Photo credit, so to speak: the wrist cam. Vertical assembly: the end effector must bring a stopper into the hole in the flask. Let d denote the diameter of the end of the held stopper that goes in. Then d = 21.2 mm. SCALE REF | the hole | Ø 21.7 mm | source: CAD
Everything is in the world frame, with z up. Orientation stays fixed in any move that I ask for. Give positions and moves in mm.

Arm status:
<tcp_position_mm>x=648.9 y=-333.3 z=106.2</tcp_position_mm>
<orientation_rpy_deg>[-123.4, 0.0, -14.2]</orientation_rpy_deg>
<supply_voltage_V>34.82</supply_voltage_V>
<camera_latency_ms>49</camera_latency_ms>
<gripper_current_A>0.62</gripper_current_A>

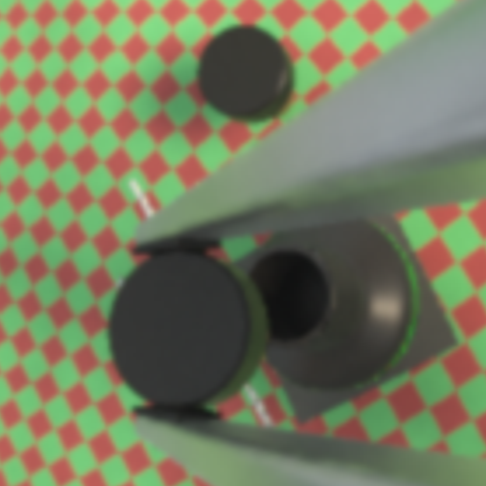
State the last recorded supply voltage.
34.82 V
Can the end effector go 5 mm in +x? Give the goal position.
x=653.9 y=-333.3 z=106.2
